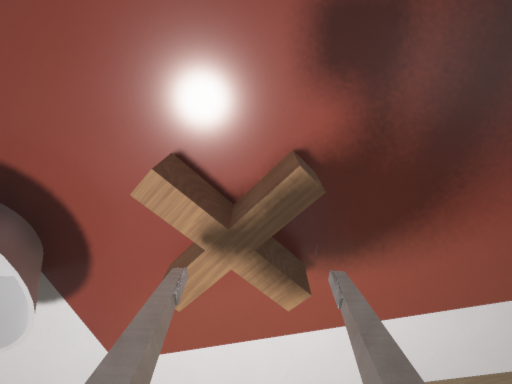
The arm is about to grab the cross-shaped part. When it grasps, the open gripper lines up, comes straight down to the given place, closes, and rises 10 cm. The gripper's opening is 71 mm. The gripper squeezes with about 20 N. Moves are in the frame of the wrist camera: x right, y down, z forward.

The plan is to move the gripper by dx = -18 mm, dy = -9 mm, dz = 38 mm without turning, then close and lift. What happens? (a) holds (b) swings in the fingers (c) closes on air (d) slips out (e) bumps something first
a

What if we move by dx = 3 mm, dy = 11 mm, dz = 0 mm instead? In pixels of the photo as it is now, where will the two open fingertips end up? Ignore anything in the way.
[194, 293] and [335, 296]

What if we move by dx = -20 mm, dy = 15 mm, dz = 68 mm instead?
[187, 262] and [277, 263]
